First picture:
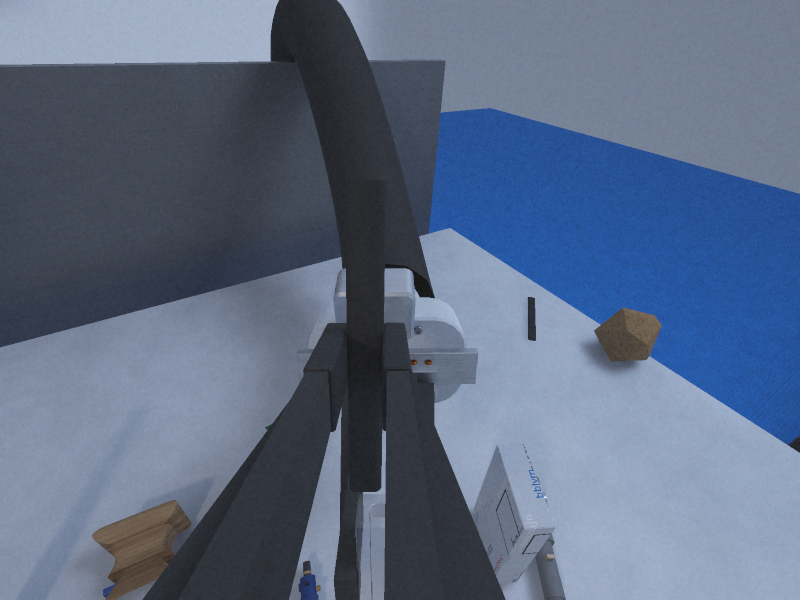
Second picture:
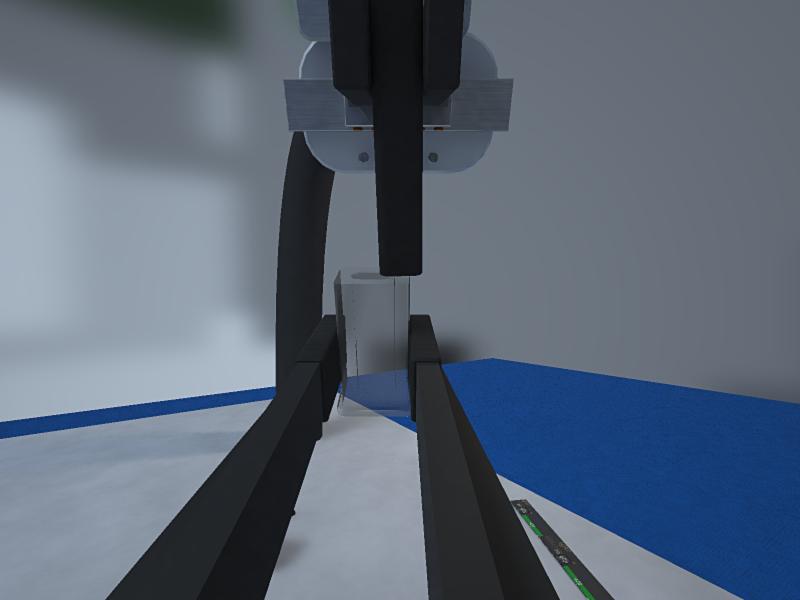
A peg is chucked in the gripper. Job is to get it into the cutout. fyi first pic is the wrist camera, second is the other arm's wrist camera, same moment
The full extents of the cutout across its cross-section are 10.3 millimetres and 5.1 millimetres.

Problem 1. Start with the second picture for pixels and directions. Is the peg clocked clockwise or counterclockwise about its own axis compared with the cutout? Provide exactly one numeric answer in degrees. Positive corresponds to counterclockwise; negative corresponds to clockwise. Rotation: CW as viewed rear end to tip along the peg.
0
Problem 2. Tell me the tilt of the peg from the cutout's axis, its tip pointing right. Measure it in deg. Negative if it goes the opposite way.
1
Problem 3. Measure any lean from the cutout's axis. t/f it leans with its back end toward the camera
false
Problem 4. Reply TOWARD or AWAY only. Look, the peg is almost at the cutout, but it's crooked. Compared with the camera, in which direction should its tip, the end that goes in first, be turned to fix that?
AWAY
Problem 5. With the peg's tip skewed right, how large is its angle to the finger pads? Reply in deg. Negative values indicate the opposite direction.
1
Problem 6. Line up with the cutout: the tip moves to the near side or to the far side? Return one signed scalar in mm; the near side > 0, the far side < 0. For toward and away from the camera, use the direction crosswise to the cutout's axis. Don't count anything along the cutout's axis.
-6.4
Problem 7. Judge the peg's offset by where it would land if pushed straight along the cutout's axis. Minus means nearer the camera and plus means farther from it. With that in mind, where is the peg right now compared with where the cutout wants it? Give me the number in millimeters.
-6.4 mm
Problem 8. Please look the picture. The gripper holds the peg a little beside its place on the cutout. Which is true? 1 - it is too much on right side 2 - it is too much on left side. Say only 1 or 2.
1
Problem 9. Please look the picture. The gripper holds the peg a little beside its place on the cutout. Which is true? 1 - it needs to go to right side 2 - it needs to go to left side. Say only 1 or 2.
2
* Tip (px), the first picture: [365, 487]
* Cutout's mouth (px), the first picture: [387, 509]
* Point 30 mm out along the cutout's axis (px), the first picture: [387, 415]
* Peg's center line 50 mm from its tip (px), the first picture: [365, 329]
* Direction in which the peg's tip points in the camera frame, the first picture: [-0.03, 0.95, 0.30]
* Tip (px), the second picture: [401, 273]
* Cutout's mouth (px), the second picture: [373, 275]
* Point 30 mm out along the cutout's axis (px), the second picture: [369, 137]
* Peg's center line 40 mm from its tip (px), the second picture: [396, 61]
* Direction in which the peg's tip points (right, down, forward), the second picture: [0.02, 0.93, 0.37]
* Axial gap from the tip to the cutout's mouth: 2.5 mm
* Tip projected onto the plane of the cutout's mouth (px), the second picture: [401, 284]
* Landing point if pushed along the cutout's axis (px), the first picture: [365, 494]
